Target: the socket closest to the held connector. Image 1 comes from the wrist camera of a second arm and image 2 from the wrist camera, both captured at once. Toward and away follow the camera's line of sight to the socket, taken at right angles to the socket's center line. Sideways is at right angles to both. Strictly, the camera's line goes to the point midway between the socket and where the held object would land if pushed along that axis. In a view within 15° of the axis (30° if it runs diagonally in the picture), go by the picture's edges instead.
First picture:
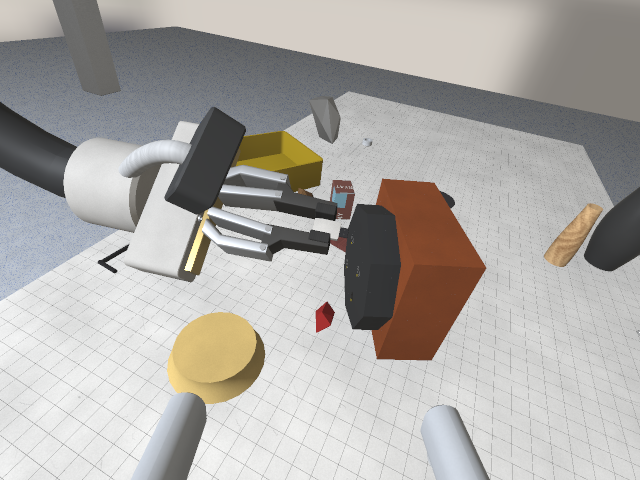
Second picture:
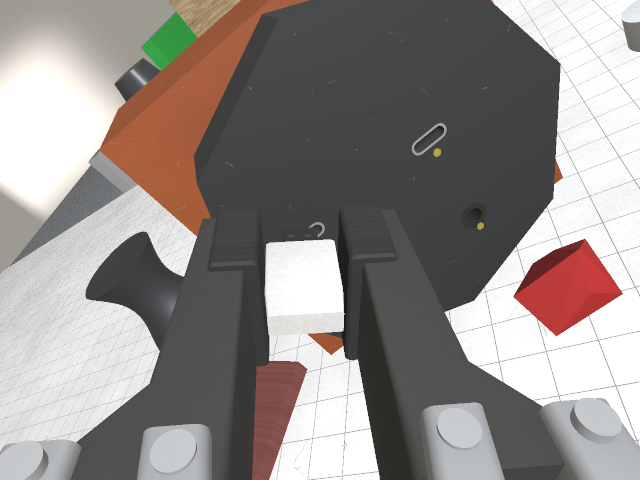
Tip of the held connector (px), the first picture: (348, 233)
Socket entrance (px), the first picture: (352, 239)
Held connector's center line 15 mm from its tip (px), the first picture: (329, 229)
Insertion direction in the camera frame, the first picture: [0.99, 0.05, 0.09]
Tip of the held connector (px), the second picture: (299, 231)
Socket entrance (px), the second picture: (307, 236)
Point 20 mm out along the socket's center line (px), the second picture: (331, 281)
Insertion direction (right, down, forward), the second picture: [-0.27, -0.47, 0.84]
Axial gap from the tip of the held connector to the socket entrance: 4.5 mm
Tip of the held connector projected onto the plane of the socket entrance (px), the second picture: (294, 223)
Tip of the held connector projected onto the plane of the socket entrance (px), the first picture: (353, 234)
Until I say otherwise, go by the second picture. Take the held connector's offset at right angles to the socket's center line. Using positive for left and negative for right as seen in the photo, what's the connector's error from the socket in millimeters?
+1.2 mm
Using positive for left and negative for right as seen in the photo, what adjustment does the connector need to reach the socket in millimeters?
-1.2 mm
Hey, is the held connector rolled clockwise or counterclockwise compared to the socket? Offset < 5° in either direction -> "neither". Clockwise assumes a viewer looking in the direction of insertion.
Clockwise
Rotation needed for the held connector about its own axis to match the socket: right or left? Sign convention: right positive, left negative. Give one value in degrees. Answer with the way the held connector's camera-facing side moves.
-34
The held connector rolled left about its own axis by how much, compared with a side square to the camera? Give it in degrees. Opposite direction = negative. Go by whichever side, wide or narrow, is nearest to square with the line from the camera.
-2
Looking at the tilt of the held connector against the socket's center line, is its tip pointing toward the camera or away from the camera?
Toward
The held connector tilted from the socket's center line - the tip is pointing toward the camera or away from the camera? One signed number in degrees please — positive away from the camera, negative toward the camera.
-3
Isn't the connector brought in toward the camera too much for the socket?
Yes
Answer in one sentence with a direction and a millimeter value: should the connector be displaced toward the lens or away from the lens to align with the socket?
It should be displaced 5.1 mm away from the lens.
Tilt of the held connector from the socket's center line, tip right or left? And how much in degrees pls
13° right
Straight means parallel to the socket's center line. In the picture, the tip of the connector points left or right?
right
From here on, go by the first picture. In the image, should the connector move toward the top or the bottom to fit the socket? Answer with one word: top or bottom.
bottom
